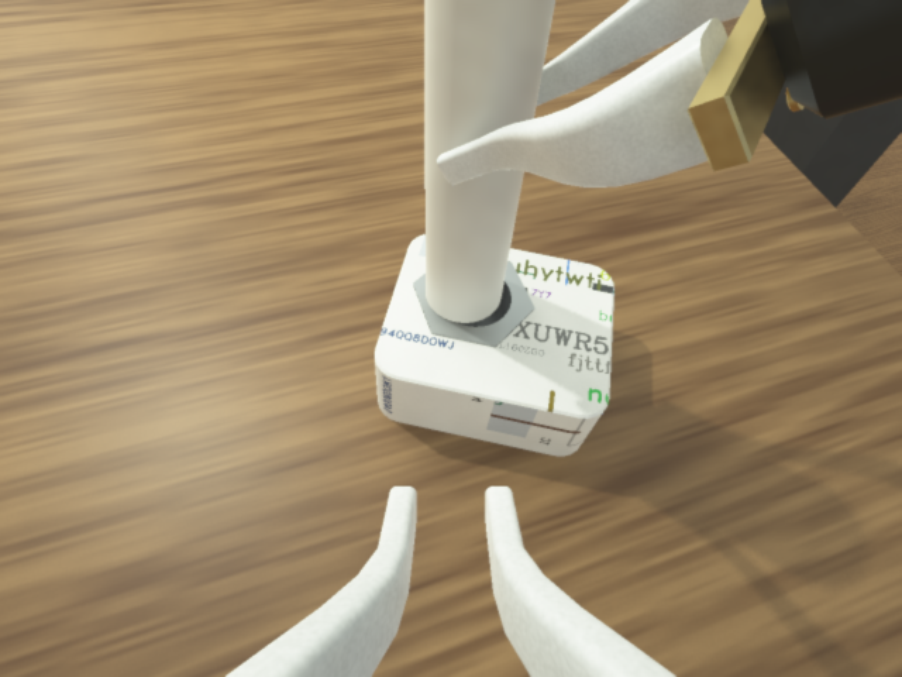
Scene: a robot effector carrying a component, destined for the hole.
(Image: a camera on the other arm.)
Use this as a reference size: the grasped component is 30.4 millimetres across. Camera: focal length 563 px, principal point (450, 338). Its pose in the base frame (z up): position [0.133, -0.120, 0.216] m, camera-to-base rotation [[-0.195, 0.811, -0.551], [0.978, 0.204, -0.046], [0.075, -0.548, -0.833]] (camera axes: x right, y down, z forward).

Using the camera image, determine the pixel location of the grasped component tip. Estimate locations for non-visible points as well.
(463, 291)
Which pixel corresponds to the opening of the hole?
(473, 295)
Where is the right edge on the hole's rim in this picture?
(511, 301)
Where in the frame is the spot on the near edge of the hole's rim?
(468, 326)
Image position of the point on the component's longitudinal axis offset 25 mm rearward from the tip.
(467, 248)
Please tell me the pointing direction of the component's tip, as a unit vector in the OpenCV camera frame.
[-0.04, 0.55, 0.84]
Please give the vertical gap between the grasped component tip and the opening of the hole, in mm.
1 mm
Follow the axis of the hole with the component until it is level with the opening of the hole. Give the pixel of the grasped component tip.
(463, 293)
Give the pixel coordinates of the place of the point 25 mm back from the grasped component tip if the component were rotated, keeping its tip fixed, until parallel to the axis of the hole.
(469, 249)
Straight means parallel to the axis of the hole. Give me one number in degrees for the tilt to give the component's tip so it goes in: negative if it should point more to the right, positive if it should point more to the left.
+2.1°
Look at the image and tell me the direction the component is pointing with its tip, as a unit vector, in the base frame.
[-0.01, 0.04, -1.00]
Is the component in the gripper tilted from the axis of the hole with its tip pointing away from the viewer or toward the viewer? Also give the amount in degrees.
away, 0.4°
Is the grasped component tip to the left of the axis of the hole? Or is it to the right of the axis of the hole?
left
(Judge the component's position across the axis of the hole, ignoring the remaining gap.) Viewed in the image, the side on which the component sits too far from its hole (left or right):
Left
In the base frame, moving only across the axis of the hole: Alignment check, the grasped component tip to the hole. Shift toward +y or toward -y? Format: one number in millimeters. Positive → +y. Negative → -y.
4
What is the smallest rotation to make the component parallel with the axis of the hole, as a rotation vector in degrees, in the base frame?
[-2, 0, 0]
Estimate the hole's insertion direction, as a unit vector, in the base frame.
[0.00, 0.00, -1.00]
